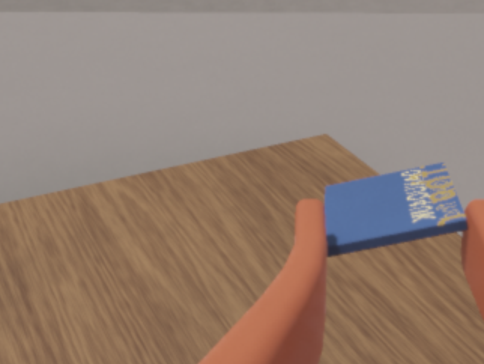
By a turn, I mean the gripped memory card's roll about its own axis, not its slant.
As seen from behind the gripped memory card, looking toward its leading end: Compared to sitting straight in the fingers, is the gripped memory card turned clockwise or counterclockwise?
counterclockwise
